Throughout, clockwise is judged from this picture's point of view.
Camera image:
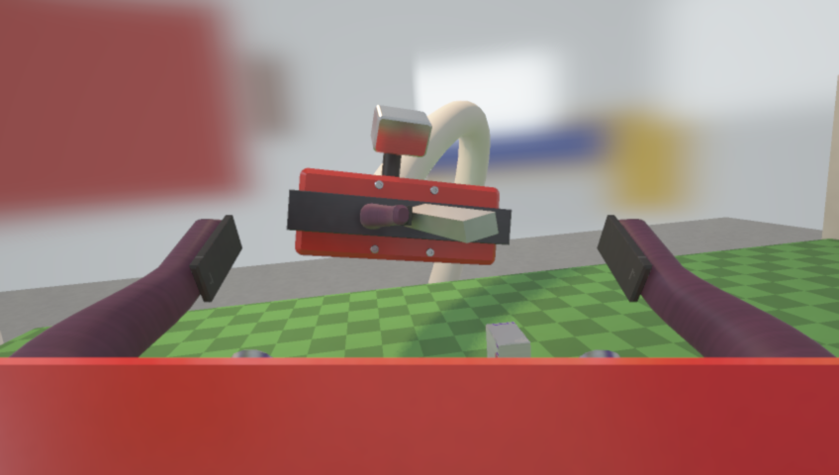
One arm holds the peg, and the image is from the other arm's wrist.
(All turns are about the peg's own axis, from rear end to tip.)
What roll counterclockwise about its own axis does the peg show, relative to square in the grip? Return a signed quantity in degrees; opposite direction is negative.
18
